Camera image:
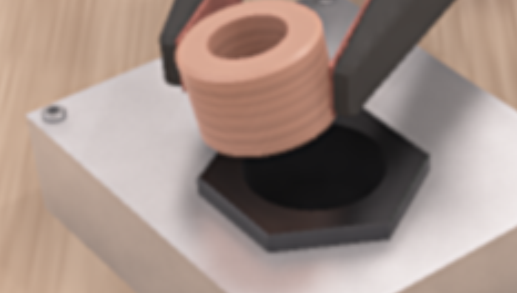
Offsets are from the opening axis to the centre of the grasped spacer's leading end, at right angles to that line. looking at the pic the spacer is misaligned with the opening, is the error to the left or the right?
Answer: to the left
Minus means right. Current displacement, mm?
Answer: 10.4 mm
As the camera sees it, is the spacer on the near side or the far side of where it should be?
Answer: the far side
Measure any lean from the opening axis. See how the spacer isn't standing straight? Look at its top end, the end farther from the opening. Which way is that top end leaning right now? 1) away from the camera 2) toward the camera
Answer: 1
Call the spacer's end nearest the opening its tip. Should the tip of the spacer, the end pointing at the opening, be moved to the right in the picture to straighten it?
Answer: No
